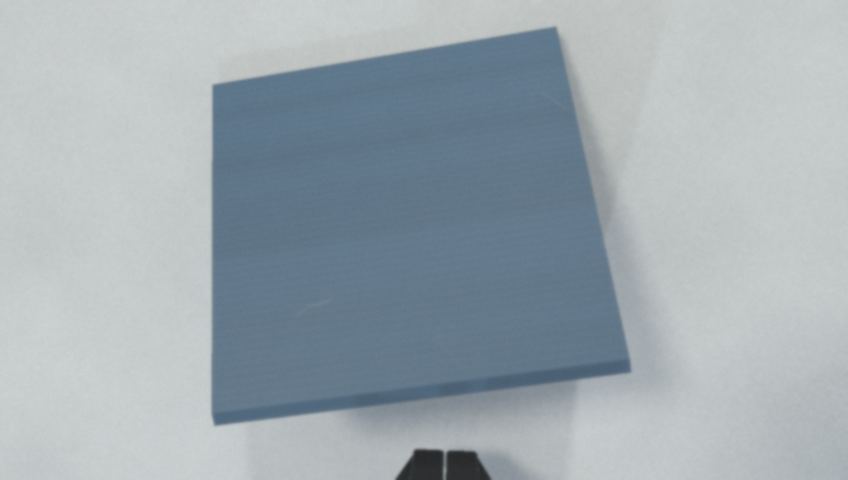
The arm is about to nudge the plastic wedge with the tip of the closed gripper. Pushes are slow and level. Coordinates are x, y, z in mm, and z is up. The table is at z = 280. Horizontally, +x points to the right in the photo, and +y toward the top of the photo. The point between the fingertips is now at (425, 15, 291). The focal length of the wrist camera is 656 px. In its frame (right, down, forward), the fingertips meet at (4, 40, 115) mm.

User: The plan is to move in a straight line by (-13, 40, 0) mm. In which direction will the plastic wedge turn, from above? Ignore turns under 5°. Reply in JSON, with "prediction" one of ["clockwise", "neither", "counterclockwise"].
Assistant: {"prediction": "clockwise"}
